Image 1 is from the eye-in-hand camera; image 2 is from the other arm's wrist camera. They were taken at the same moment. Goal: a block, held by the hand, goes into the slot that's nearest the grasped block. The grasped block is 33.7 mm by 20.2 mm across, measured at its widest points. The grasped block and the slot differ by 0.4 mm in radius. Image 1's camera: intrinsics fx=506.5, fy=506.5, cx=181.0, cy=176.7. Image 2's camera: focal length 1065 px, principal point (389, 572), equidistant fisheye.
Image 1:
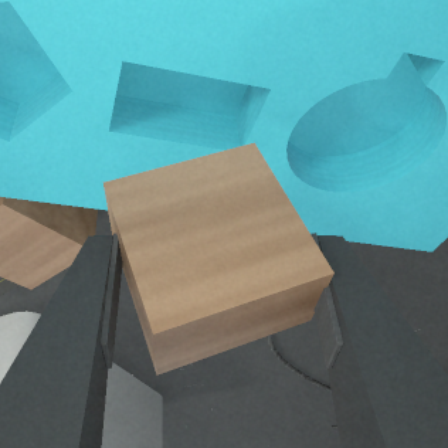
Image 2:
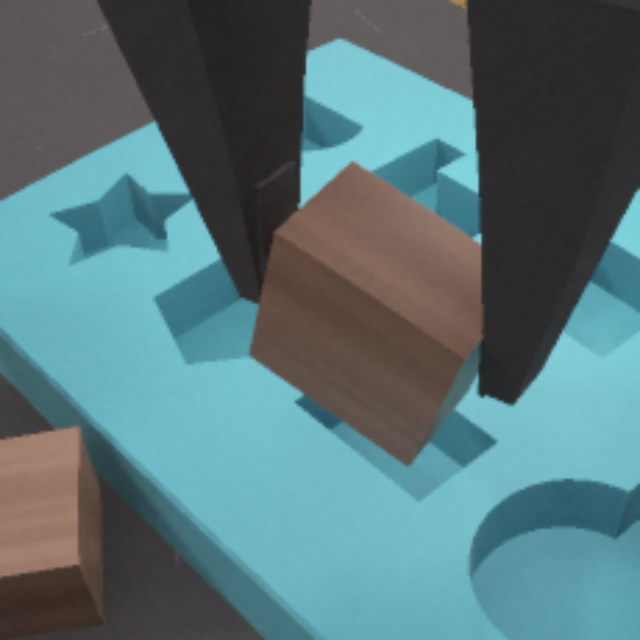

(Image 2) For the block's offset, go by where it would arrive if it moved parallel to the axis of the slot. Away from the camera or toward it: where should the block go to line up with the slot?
Away from it
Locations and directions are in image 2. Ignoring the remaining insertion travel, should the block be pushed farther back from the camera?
Yes.
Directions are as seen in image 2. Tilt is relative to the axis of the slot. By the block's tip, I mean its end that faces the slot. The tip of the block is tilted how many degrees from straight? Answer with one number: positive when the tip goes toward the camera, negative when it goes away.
-13°
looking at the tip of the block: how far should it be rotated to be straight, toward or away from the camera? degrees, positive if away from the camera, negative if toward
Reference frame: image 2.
-13°
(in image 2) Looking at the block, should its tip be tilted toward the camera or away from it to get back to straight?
toward
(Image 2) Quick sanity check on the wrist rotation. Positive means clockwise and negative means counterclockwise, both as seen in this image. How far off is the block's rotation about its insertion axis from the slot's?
-14°
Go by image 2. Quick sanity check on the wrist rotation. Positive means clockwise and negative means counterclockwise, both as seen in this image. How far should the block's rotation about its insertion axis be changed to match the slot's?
14°
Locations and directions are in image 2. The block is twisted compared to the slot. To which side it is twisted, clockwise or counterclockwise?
Counterclockwise
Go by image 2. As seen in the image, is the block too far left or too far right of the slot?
Too far left
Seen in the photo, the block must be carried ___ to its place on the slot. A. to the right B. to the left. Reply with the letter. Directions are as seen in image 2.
A
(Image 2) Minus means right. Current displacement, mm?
6.1 mm
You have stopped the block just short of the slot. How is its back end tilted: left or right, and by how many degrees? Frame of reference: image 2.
Right, 13°
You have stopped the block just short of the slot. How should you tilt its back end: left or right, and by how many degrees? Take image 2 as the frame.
Left, 13°
